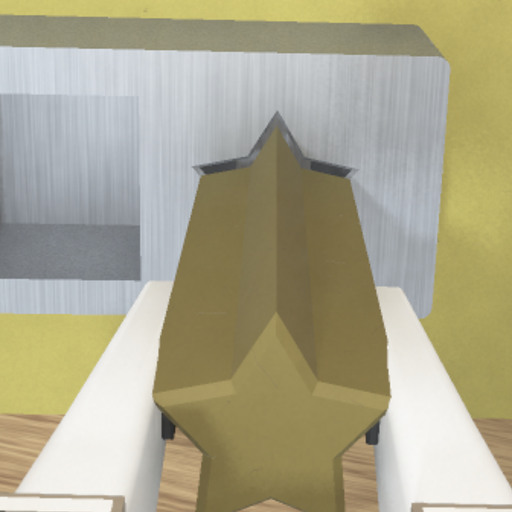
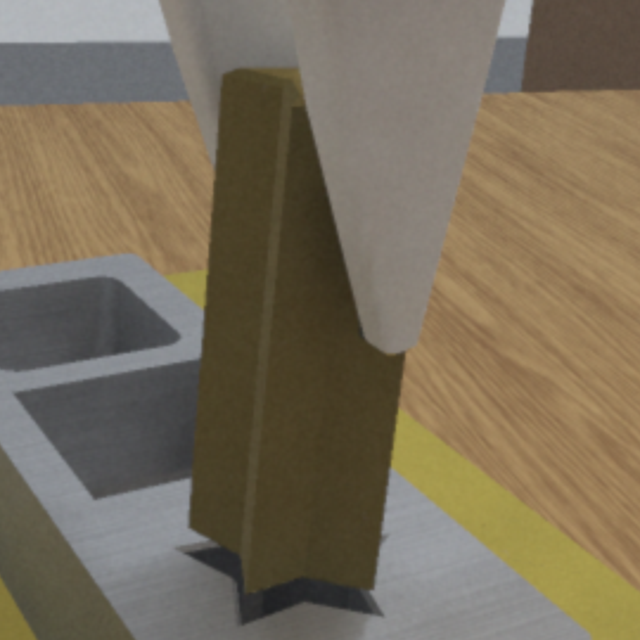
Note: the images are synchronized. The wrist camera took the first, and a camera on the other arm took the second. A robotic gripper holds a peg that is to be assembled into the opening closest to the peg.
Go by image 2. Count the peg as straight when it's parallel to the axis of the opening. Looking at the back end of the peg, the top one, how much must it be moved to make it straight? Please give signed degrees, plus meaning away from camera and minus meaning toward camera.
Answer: -2°

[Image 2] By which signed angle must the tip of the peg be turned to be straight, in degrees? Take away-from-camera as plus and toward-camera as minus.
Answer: +2°

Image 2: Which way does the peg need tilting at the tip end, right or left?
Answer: Right

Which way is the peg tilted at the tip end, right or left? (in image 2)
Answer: Left

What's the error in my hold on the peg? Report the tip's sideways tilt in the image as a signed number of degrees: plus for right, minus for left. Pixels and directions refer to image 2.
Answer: -2°
